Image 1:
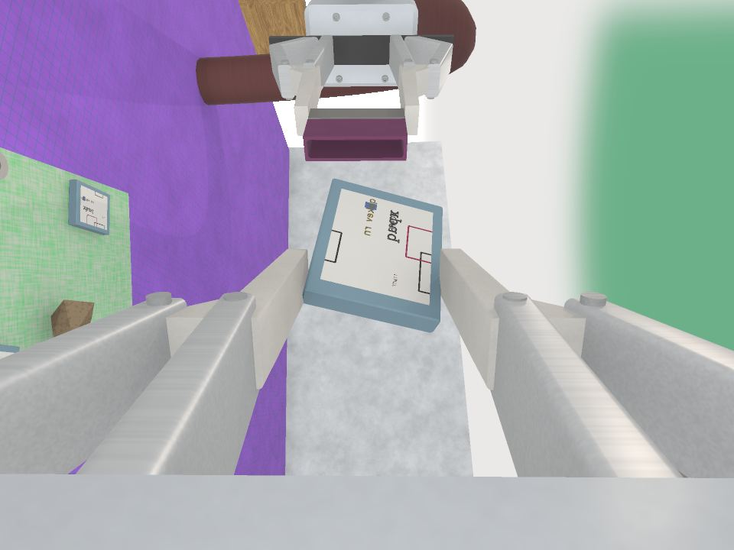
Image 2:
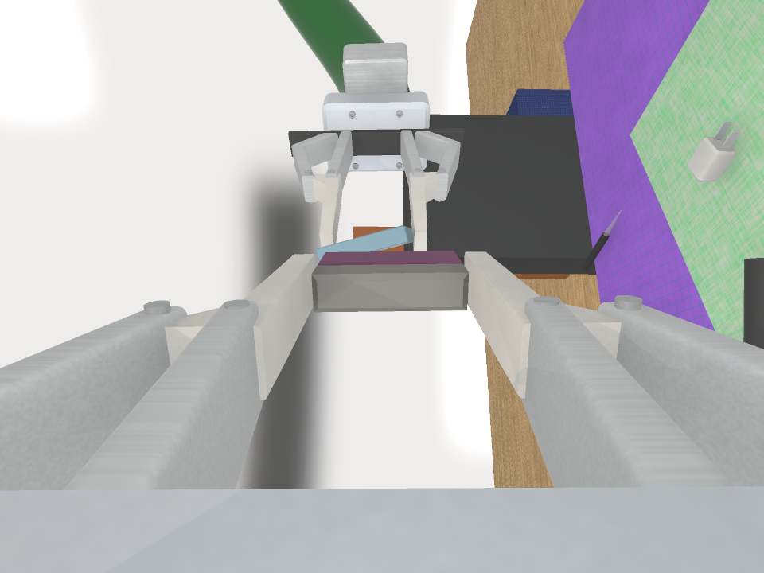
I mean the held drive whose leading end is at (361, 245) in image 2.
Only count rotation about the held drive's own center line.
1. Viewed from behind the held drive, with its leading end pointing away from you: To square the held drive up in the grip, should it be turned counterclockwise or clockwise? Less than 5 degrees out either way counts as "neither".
Counterclockwise
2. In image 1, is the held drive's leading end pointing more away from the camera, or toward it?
Away
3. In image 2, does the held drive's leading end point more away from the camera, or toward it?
Toward
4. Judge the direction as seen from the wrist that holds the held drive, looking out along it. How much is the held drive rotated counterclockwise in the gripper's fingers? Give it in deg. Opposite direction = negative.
-14
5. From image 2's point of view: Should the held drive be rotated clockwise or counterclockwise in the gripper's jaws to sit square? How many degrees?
Clockwise, 14 degrees
